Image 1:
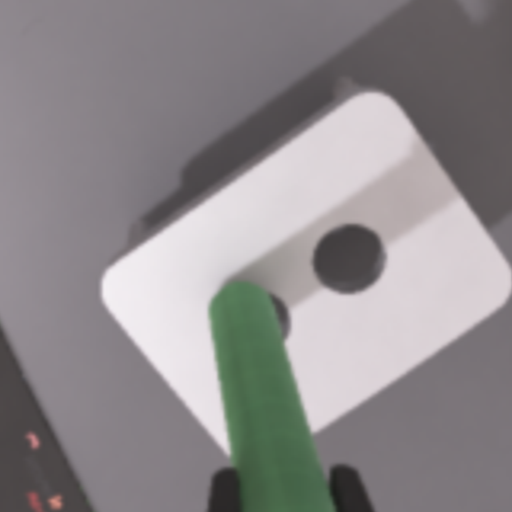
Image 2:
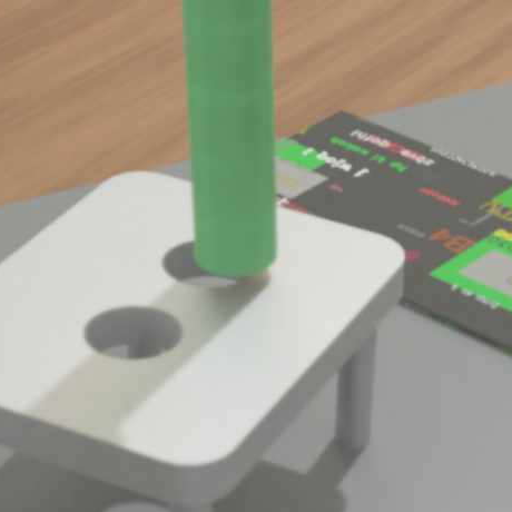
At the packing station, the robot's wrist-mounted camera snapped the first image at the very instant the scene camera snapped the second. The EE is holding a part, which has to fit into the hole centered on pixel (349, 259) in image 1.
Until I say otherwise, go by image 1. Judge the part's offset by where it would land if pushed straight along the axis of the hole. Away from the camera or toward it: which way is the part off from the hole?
away

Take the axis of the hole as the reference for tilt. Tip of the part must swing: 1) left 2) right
2

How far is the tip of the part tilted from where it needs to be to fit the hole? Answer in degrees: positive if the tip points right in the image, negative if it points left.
-2°

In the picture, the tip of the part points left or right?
left

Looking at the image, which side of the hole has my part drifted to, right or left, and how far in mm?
Left, 19.1 mm

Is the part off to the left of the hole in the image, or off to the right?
It's off to the left.
